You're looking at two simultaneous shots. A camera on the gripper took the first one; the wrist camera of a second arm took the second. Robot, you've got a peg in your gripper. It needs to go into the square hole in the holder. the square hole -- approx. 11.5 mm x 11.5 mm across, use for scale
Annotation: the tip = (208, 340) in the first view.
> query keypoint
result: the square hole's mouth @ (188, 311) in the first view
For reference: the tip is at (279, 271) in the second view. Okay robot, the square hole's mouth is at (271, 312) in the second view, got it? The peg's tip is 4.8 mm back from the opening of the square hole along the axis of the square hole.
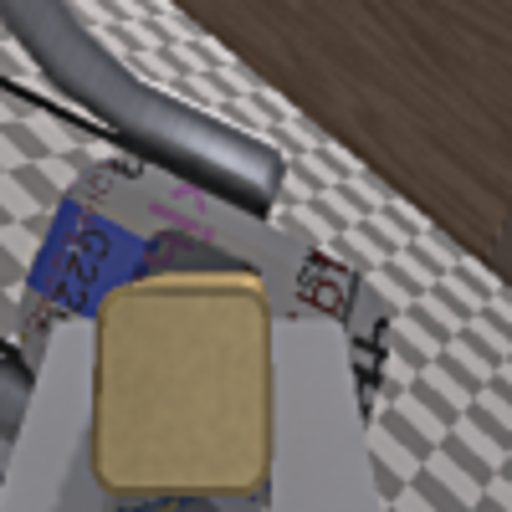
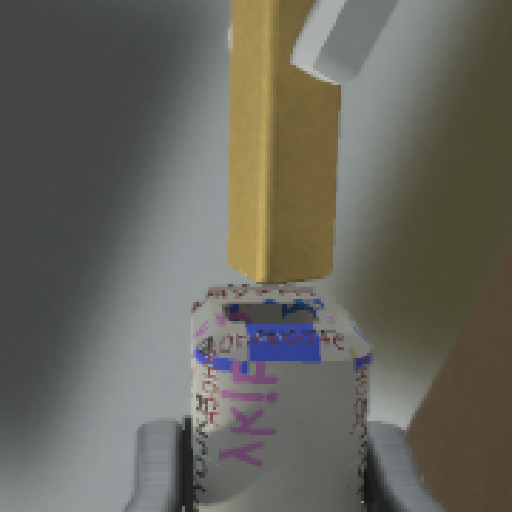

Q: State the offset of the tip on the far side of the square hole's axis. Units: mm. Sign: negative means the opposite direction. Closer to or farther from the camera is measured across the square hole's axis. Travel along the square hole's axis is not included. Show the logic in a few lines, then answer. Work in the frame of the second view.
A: Tip at (279, 271), square hole at (271, 312)
Gap along the axis ≈ 4.8 mm
Pushed straight in, it lands at (277, 308)
Its miss has a component of 4.0 px farther from the camera
Scale that way ≈ 1.79 px/mm
Offset = 4.0 / 1.79 = 2.2 mm
So: +2.2
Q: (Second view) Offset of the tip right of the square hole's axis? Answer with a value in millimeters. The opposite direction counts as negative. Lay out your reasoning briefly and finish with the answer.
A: Tip at (279, 271), square hole at (271, 312)
Gap along the axis ≈ 4.8 mm
Pushed straight in, it lands at (277, 308)
Its miss has a component of 6.5 px right
Scale that way ≈ 8.0 px/mm
Offset = 6.5 / 8.0 = 0.8 mm
So: +0.8
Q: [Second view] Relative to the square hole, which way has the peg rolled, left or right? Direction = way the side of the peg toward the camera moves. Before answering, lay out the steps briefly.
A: Across its tip, its midline runs from (245, 276) to (311, 266)
Matched to the square hole, that would run from (241, 271) to (316, 270)
So it's rolled about 24° right
So: Right
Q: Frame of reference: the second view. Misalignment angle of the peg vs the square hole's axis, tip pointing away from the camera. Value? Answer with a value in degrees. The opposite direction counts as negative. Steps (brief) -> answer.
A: If it were straight, the peg would be seen about 79° from end-on
It's seen about 72° from end-on
Its rear end leans 79 - 72 = 7° closer to the camera, so its tip points farther from the camera
So: +7
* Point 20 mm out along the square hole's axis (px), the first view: (204, 336)
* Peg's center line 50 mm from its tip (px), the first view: (187, 379)
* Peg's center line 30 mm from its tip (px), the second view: (287, 23)
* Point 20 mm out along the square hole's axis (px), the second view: (276, 150)
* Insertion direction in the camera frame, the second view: [0.00, 0.97, 0.26]
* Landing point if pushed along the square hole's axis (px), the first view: (204, 333)
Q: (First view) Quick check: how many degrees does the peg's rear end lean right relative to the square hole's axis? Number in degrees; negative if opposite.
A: -6
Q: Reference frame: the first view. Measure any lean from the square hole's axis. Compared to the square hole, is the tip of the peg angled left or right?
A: Right.
